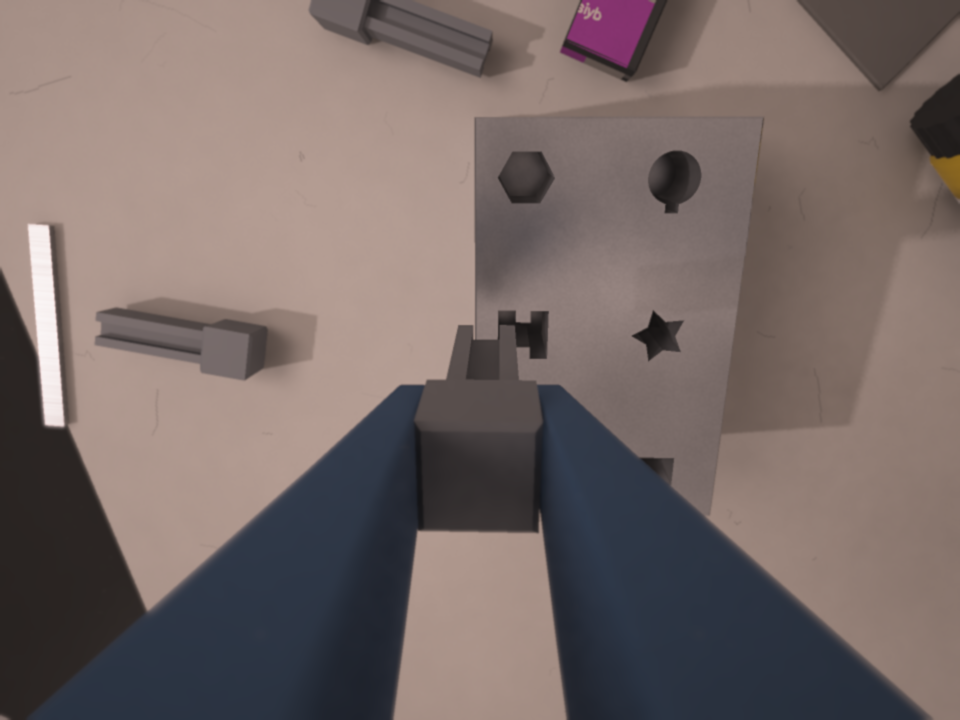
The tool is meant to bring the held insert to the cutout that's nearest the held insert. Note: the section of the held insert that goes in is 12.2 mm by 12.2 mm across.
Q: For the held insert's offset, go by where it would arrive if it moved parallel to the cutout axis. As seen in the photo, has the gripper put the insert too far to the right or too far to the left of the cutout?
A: It has put it too far to the left.
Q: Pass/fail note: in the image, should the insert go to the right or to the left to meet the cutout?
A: To the right
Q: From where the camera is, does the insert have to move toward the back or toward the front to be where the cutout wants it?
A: back
